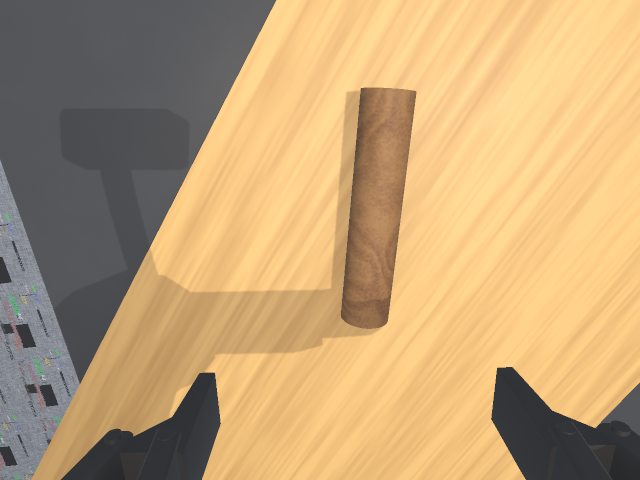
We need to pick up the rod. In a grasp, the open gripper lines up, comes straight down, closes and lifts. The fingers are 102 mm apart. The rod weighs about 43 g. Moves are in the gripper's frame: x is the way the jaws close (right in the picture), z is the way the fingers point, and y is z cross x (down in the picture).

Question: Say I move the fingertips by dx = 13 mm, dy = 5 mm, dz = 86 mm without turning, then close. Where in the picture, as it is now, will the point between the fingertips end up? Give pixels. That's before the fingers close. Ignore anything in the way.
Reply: (365, 306)

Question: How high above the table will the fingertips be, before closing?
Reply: 13 mm

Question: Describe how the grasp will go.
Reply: It's held firmly, and lifts cleanly.

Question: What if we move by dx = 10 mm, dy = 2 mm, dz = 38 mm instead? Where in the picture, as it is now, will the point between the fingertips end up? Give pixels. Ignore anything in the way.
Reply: (371, 344)

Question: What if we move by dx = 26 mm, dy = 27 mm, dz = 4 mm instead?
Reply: (419, 447)

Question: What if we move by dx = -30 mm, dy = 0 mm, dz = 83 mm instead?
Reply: (290, 301)

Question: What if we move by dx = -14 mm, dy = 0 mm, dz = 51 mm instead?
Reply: (318, 328)

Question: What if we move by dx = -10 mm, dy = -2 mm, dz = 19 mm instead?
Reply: (327, 363)

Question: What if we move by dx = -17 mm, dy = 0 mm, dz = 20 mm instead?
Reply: (310, 365)
